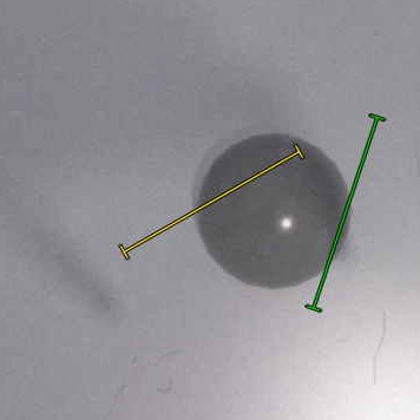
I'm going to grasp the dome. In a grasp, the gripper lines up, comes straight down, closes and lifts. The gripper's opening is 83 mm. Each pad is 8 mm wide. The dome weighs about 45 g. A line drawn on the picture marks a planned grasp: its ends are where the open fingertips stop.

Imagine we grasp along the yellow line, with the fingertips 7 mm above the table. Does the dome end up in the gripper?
No.
